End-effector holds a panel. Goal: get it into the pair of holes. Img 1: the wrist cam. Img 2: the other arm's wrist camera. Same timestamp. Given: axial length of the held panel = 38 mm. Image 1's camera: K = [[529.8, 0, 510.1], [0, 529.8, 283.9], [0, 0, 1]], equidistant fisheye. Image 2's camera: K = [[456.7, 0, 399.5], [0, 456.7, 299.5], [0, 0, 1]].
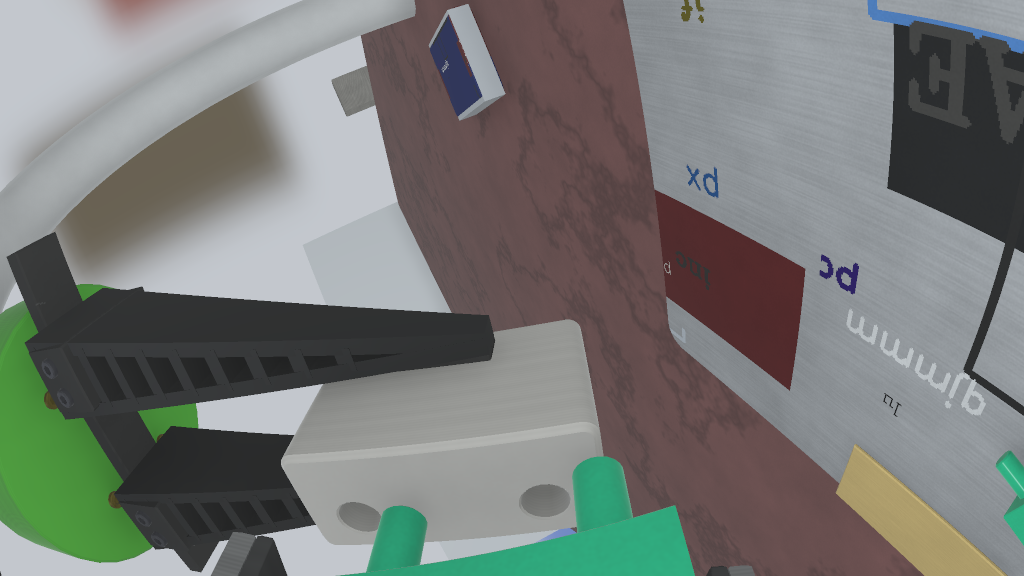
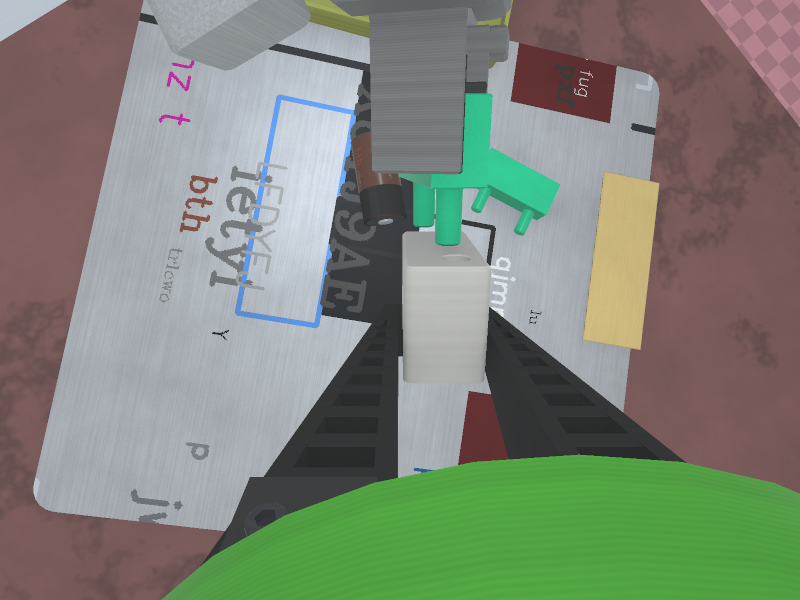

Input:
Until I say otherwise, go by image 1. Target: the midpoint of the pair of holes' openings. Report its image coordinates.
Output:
[448, 513]

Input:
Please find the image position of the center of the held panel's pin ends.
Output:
[496, 498]

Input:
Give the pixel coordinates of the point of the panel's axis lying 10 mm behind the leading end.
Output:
[492, 551]

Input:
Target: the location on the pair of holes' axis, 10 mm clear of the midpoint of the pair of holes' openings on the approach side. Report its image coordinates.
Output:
[441, 562]

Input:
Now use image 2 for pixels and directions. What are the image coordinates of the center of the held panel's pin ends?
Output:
[434, 234]

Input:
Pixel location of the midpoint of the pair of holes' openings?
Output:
[450, 245]

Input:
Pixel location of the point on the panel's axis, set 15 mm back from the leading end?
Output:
[435, 185]

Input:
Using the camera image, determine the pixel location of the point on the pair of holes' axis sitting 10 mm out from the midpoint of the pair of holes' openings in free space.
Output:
[451, 211]

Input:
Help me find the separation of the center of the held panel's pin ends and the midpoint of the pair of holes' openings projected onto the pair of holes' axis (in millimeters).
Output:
1.9 mm

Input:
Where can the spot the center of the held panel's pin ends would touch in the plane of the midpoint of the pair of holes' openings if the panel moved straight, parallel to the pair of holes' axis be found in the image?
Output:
[434, 240]

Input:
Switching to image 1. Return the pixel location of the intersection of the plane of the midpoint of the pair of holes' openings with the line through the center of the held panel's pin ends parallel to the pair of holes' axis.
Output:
[496, 490]

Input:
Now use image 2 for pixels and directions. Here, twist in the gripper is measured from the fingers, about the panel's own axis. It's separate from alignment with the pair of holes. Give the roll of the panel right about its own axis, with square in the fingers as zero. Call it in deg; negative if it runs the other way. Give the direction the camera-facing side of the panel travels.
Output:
25

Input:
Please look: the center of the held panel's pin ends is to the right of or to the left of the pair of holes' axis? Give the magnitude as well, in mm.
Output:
Left, 5.0 mm

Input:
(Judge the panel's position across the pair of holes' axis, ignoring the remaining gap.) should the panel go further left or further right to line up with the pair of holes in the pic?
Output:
further right

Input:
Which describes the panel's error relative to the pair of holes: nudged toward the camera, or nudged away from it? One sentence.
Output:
It's nudged away from the camera.

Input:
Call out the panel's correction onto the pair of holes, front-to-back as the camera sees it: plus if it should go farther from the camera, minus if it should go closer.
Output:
-8.3 mm

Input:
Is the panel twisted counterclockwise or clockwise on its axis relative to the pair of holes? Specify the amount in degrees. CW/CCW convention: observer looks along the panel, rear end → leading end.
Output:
Counterclockwise, 10 deg

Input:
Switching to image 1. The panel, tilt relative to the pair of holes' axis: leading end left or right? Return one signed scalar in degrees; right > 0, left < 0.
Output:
0

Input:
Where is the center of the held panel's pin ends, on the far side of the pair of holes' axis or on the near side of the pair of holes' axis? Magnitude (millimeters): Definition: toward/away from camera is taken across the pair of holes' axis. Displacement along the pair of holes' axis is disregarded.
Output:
Near side, 6.7 mm

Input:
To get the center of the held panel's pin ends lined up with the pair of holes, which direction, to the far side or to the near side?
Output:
Far side
